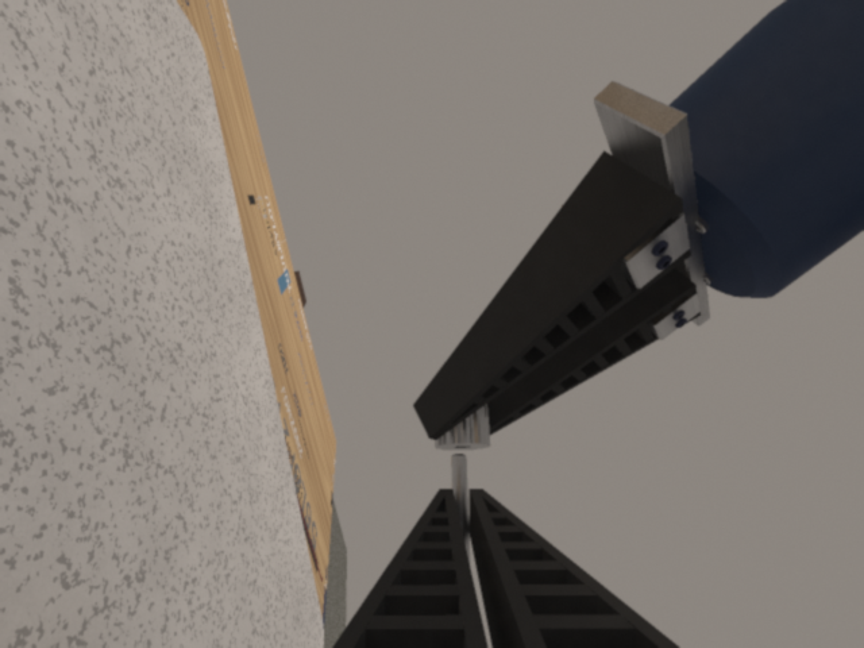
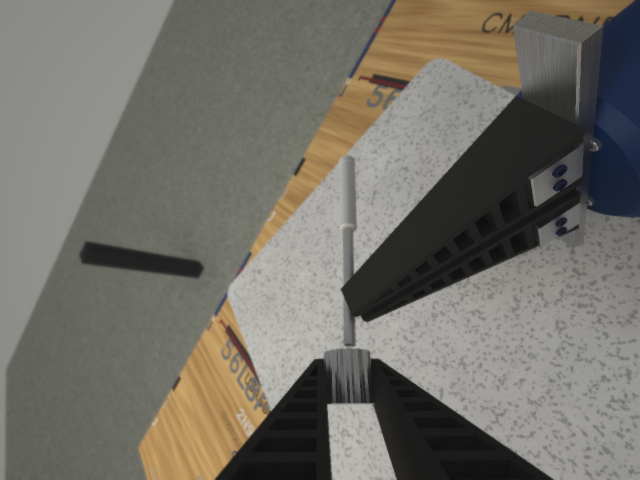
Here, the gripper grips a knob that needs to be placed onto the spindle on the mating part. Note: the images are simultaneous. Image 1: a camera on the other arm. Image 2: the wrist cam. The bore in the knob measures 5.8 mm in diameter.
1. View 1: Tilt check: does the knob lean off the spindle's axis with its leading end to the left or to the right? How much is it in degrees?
right, 1 degree
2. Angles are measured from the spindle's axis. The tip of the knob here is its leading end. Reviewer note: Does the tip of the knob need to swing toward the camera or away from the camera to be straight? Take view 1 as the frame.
The tip needs to swing 2° toward the camera.
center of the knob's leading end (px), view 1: (462, 447)
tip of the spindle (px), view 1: (458, 454)
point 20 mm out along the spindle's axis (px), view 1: (457, 399)
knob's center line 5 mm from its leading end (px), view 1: (461, 432)
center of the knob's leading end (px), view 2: (347, 352)
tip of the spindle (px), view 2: (349, 346)
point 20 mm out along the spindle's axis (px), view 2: (350, 397)
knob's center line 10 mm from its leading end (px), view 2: (348, 377)
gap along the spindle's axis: 3 mm
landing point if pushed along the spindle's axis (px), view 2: (347, 346)
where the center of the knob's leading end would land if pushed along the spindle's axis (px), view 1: (462, 454)
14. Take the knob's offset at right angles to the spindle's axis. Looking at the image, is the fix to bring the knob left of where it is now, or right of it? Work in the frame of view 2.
The fix is to bring it right.
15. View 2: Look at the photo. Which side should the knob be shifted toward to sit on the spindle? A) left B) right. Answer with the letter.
B
